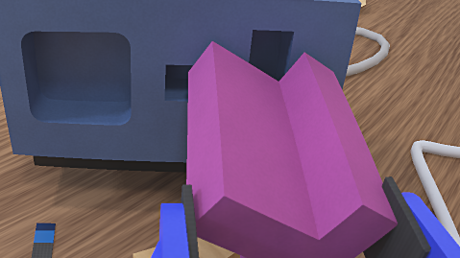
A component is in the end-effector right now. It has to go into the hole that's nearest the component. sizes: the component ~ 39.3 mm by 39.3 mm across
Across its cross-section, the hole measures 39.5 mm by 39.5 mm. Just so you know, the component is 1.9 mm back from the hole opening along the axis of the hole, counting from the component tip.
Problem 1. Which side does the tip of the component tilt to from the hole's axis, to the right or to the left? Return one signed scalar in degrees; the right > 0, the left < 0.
3
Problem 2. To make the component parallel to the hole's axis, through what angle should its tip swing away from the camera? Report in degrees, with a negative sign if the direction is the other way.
1
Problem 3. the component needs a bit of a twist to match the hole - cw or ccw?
ccw
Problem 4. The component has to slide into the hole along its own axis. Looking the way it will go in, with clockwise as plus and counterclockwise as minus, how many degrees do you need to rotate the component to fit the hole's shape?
-31°
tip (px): x=250, y=86
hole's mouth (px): x=226, y=84
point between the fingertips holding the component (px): x=284, y=216
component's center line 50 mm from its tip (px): x=270, y=201
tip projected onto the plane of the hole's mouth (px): x=249, y=83
